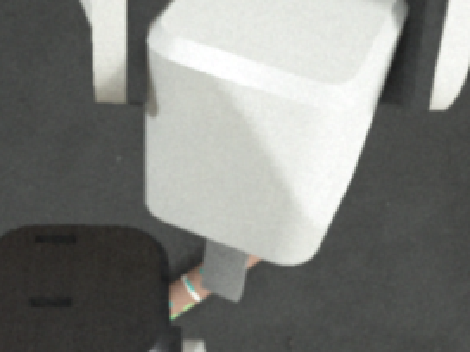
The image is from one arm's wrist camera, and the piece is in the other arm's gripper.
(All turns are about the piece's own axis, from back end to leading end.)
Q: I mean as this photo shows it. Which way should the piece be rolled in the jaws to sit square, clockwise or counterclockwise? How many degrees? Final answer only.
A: 26.2° counterclockwise

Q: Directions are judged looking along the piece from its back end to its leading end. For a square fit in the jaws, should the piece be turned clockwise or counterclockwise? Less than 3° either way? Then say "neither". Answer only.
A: counterclockwise

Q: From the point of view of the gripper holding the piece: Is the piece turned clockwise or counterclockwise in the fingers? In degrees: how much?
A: 26.2° clockwise

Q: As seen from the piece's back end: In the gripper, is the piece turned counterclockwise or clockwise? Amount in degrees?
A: 26.2° clockwise
